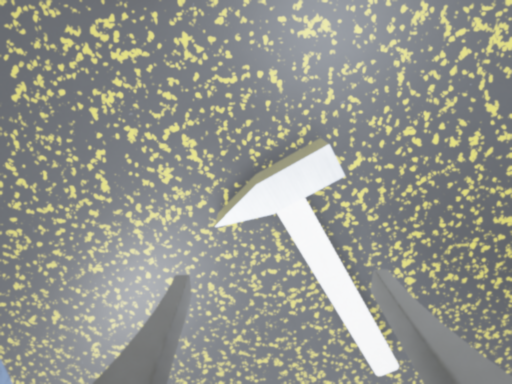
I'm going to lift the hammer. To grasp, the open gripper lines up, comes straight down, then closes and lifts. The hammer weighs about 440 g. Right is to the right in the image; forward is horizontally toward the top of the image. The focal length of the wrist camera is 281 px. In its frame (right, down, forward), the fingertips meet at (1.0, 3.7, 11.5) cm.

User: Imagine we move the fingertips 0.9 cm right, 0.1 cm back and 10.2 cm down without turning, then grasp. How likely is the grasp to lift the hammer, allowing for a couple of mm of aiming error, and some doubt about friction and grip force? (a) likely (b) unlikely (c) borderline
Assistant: c

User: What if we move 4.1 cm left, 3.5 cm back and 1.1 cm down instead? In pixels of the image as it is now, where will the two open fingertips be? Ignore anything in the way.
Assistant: (117, 330) and (269, 326)

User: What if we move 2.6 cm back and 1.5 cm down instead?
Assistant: (201, 307) and (351, 303)

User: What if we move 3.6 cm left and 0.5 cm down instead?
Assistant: (107, 278) and (282, 273)

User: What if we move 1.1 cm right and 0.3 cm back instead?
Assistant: (218, 291) and (397, 286)
